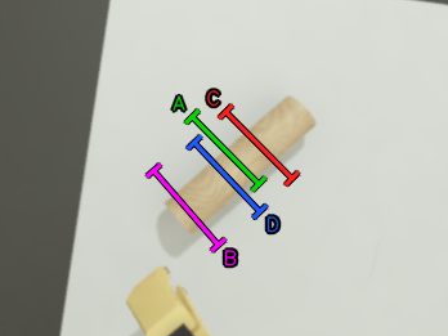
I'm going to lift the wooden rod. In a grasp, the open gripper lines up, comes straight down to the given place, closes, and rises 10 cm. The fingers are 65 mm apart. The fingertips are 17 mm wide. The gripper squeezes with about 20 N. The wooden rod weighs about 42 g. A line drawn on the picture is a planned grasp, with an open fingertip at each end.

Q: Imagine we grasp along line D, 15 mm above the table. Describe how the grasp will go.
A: It's held firmly, and lifts cleanly.
